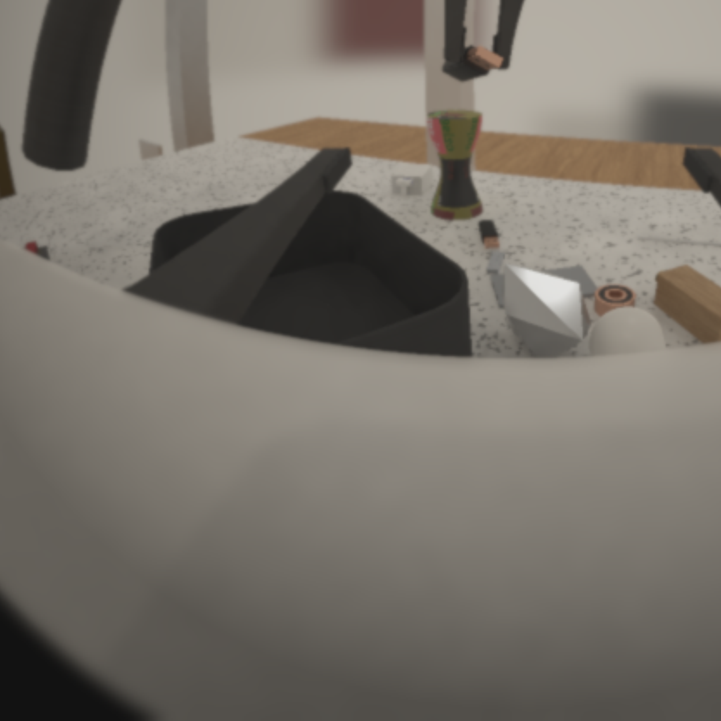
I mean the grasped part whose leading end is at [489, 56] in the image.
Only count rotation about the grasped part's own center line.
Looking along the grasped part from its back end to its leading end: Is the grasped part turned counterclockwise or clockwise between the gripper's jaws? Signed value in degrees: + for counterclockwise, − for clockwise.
19
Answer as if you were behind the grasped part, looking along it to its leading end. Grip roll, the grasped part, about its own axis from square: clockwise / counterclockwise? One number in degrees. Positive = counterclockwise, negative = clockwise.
19
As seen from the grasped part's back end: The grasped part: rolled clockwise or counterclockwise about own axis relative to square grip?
counterclockwise
